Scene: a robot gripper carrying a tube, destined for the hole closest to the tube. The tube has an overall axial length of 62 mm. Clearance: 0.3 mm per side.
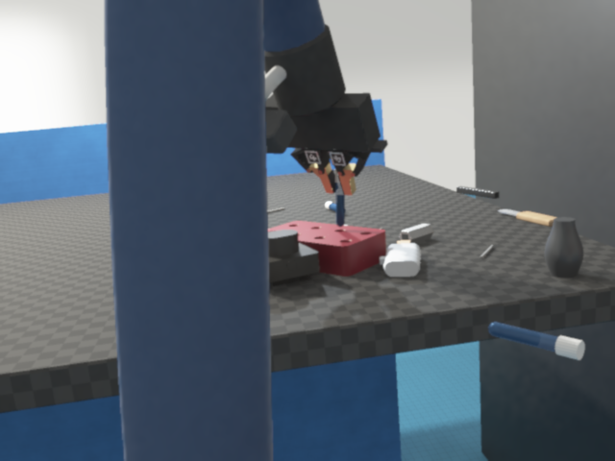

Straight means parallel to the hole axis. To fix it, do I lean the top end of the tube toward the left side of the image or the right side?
Left side
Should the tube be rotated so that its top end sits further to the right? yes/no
no
